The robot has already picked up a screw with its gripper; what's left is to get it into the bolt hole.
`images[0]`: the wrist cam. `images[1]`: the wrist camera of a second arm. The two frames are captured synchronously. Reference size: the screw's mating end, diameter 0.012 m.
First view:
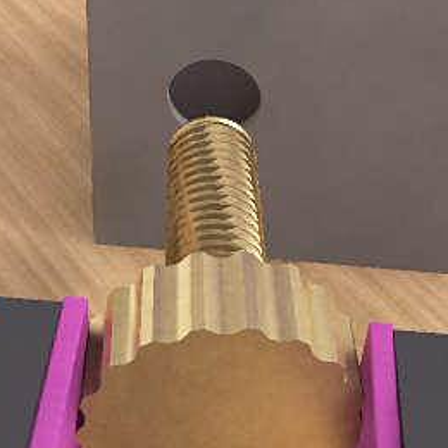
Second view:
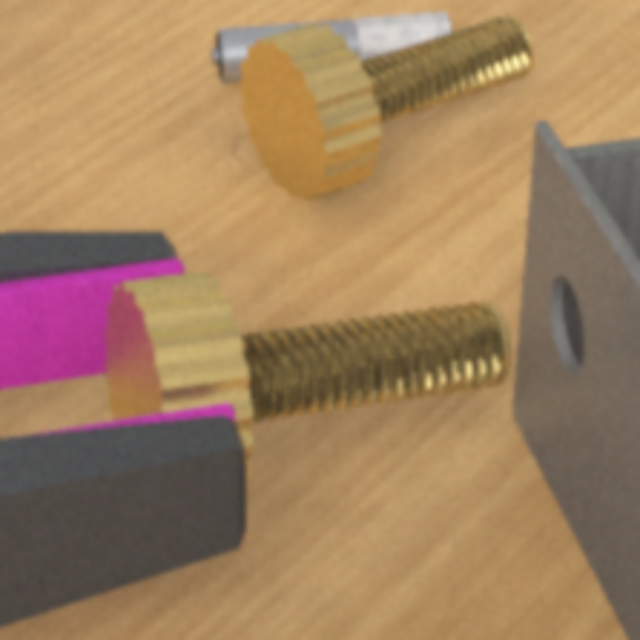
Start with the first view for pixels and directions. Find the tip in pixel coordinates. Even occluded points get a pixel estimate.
x=211, y=151

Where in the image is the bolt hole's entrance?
x=214, y=99

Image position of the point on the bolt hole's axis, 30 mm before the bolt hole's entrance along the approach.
x=197, y=245

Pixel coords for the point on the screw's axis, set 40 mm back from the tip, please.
x=220, y=363

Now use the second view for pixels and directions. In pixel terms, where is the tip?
x=493, y=342

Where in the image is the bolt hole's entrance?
x=566, y=324

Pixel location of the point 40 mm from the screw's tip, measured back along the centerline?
x=209, y=384

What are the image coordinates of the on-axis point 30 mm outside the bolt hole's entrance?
x=353, y=357

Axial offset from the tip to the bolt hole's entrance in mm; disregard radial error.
10.5 mm

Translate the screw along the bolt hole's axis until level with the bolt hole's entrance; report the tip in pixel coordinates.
x=567, y=331

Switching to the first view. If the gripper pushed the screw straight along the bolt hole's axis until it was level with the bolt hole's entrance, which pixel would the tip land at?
x=216, y=105

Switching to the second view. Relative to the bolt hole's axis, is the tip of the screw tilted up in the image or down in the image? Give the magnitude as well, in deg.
Down, 1 degree

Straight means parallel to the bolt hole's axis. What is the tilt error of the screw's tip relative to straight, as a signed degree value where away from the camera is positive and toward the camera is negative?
+7°

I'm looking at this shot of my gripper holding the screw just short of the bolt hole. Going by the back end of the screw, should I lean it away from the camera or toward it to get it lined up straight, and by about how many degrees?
Away from the camera, 7°
